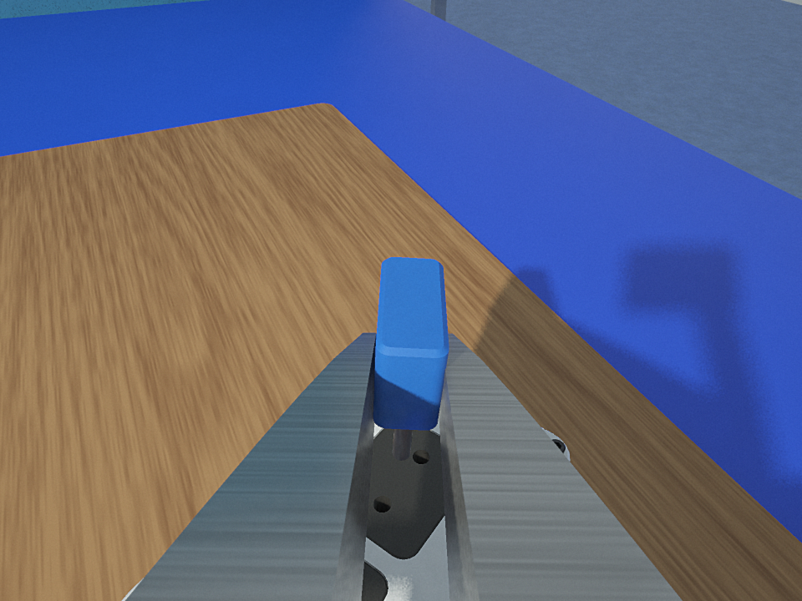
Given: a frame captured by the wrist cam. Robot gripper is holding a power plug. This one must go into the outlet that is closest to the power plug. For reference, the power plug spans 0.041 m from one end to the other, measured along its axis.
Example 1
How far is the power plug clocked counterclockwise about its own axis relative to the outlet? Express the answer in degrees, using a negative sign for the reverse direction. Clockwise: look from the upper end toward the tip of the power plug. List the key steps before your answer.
Across its tip, its midline runs from (393, 422) to (409, 422)
Matched to the outlet, that would run from (395, 418) to (408, 426)
So it's rolled about 35° counterclockwise
So: 35

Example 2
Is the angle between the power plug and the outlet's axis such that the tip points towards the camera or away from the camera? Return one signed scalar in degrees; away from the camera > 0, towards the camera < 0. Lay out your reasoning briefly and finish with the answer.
If it were straight, the power plug would be seen about 38° from end-on
It's seen about 38° from end-on
Its upper end leans 38 - 38 = 0°
So: 0

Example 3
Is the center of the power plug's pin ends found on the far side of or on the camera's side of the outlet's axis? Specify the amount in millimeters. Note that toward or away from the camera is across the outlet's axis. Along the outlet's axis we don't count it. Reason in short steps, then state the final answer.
Tip at (401, 422), outlet at (402, 479)
Gap along the axis ≈ 27.2 mm
Pushed straight in, it lands at (400, 482)
Its miss has a component of 2.7 px towards the camera
Scale that way ≈ 3.1 px/mm
Offset = 2.7 / 3.1 = 0.9 mm
So: 0.9 mm to the camera's side

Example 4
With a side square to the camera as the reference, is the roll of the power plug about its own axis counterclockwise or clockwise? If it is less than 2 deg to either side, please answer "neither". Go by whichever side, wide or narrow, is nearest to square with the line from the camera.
counterclockwise

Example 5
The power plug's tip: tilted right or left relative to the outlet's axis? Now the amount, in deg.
2 deg left

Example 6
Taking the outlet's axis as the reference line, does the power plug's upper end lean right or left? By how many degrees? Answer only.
2 deg right

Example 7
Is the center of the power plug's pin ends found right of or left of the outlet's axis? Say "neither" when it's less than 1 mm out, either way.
neither

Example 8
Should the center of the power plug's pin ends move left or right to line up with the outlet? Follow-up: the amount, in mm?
0.6 mm right

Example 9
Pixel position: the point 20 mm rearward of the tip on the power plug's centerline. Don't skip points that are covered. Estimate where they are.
(406, 368)

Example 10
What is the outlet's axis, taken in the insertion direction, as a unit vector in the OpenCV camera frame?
[-0.01, 0.77, 0.64]

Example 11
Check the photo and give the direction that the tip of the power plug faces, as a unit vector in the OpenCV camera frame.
[-0.06, 0.77, 0.64]

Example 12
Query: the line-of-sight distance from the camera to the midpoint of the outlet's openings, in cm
17.1 cm

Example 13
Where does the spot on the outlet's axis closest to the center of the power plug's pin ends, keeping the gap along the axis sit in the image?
(404, 419)
